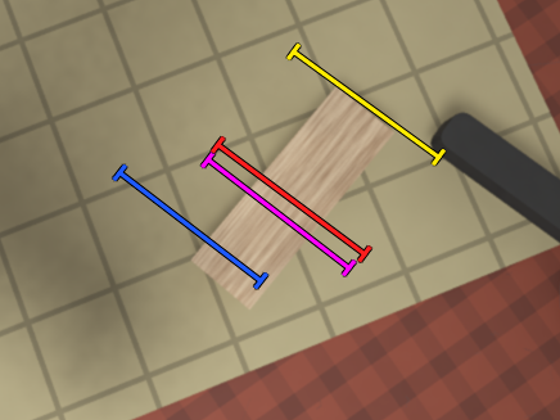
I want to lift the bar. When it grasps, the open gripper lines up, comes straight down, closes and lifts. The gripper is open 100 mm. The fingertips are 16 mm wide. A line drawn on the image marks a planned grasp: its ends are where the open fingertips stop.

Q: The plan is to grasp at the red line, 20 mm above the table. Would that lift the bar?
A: Yes
